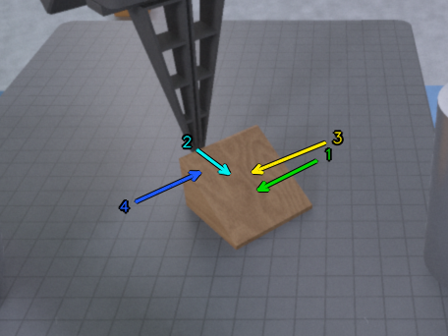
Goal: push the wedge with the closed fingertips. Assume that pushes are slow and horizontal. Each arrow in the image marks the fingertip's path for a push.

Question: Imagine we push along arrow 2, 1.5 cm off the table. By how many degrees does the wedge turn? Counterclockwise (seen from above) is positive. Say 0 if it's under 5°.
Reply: 0
